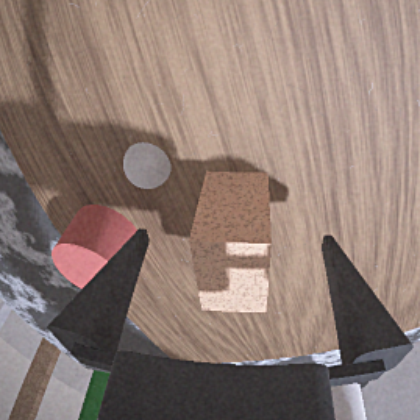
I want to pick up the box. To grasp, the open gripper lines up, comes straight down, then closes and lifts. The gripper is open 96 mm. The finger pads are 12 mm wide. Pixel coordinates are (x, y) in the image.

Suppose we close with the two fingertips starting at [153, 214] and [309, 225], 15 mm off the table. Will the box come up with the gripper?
Yes
